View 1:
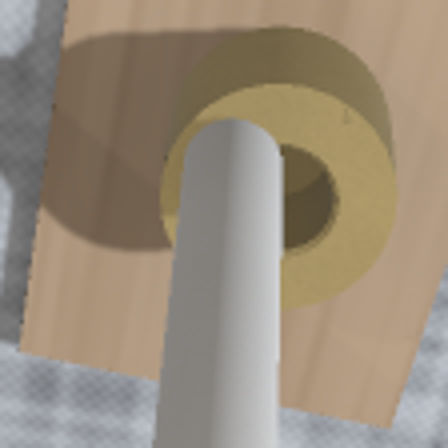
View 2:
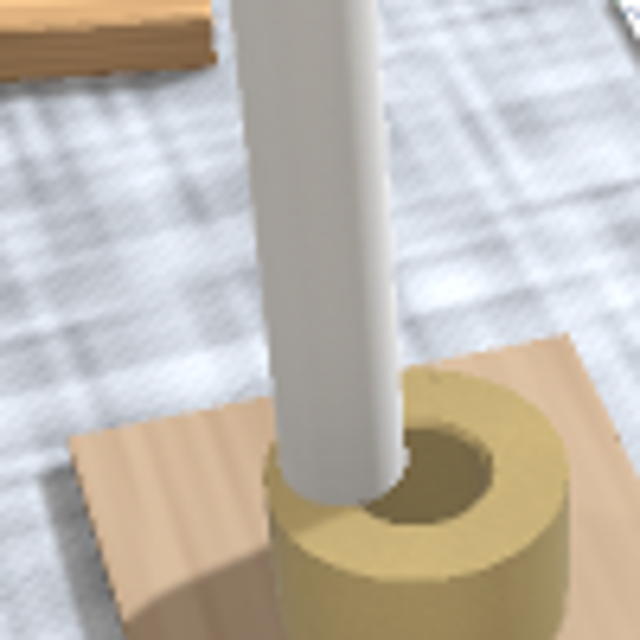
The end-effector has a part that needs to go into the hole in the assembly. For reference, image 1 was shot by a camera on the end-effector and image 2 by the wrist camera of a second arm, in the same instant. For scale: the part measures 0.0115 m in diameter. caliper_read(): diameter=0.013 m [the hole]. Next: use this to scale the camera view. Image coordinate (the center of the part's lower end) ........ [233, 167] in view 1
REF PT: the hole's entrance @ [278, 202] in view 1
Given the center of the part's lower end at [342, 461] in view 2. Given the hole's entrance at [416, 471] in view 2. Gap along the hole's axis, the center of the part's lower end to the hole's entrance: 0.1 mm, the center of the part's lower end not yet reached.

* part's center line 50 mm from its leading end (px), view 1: [217, 407]
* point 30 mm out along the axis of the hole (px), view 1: [275, 336]
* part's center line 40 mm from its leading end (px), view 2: [311, 95]
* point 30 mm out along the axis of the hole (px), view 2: [402, 206]
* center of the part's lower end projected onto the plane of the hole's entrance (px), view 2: [343, 463]
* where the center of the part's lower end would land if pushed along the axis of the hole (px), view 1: [233, 166]

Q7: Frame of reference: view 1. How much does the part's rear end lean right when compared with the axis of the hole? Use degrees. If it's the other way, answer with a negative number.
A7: 0

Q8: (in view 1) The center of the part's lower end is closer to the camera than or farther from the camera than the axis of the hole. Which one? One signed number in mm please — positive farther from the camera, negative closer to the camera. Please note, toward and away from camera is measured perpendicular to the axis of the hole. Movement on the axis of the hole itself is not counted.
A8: -4.1

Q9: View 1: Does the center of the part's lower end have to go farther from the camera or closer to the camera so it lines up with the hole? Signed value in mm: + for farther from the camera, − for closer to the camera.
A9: 4.1

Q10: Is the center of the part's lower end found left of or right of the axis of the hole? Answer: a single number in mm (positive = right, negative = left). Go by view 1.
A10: -5.5

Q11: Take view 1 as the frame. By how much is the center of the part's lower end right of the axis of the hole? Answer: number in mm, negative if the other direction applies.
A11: -5.5
